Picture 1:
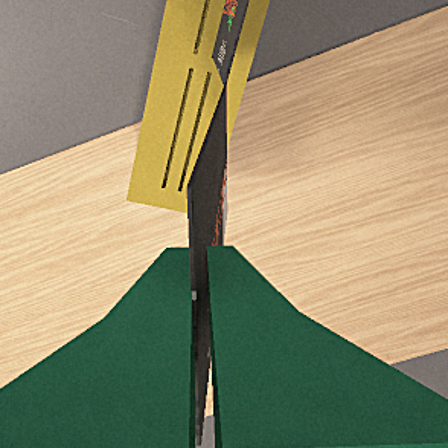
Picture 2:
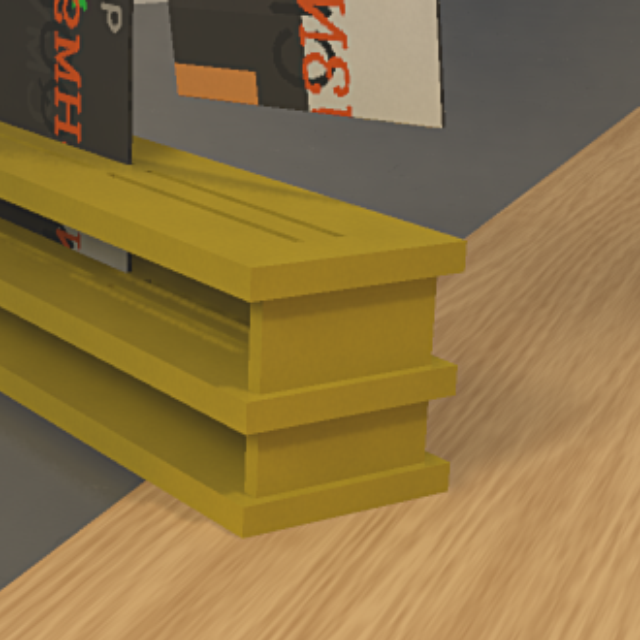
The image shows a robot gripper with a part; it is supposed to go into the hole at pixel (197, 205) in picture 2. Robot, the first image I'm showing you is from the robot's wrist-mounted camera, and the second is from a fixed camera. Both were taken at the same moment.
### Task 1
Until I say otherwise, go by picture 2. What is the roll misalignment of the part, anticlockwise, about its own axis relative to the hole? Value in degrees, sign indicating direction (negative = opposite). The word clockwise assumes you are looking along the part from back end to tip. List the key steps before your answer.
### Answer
Across its tip, its midline runs from (186, 95) to (436, 127)
Matched to the hole, that would run from (216, 87) to (404, 138)
So it's rolled about 15° anticlockwise
Answer: 15
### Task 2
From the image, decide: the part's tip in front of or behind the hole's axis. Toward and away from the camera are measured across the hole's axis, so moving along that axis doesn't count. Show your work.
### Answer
Picture 2: tip at (304, 110), hole at (197, 205)
Picture 1: tip at (226, 152), hole at (176, 131)
Let g be the gap along the axis, d the offset away from picture 2's camera, and s the offset to the right in picture 2
s ≈ 16.3 mm
In picture 2 it looks 15.3 mm out along the axis: 0.98 g + 0.2 d - 0.01 s = 15.3
In picture 1 it looks 5.7 mm out along the axis: 0.33 g - 0.72 d + 0.61 s = 5.7
Solving: g = 13.3 mm, d = 12.0 mm
Answer: behind
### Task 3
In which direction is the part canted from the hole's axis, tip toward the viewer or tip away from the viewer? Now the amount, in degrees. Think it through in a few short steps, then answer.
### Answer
If it were straight, the part would be seen about 81° from end-on
It's seen about 76° from end-on
Its back end leans 81 - 76 = 5° toward the viewer, so its tip points away from the viewer
Answer: away, 5°
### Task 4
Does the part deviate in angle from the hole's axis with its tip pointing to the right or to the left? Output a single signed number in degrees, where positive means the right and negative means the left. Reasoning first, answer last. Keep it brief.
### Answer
Tip at (304, 110)
10 mm back along its center line: (299, 47)
If it were straight, that would be at (306, 46)
The difference has a component of 7.8 px to the left
At about 6.38 px/mm, that's 7.8 / 6.38 = 1.2 mm
Its back end leans asin(1.2 / 10) = 7° that way, so its tip points to the right
Answer: 7
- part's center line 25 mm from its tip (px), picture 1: (221, 179)
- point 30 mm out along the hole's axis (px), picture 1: (173, 160)
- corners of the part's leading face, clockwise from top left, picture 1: (224, 87), (227, 87), (227, 210), (225, 210)
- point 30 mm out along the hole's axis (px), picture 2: (201, 5)
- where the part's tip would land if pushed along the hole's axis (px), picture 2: (300, 193)
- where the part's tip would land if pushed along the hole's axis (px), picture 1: (223, 140)
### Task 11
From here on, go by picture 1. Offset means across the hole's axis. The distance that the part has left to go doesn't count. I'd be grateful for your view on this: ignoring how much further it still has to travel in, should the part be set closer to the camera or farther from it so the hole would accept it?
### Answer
closer
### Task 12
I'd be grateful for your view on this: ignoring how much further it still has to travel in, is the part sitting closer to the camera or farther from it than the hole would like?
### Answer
farther
